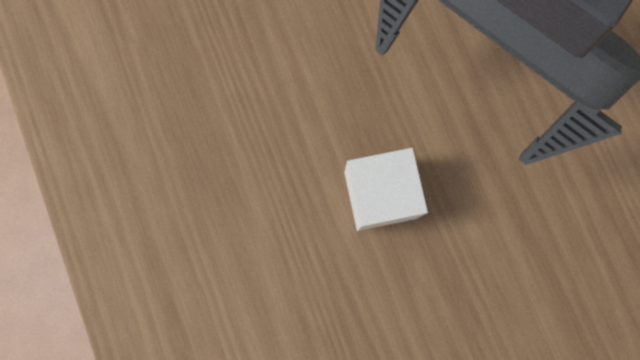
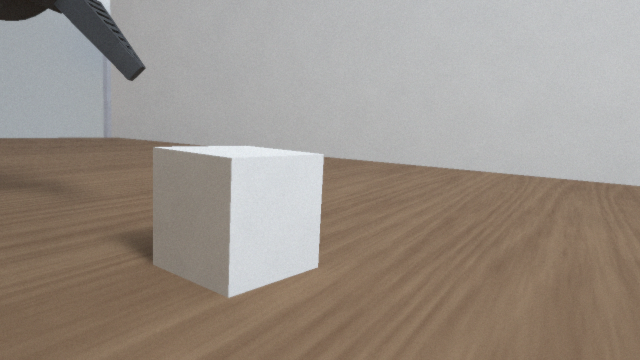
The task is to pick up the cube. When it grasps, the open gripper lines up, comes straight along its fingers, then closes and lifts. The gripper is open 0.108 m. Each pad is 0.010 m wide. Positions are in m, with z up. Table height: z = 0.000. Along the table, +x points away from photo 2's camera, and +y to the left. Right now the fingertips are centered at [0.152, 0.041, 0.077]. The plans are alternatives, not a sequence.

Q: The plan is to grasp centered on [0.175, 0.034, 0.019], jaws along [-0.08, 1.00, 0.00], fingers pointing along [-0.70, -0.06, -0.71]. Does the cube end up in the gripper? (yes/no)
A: no

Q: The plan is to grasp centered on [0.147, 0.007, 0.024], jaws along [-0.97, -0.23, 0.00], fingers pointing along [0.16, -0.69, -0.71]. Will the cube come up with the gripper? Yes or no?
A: No
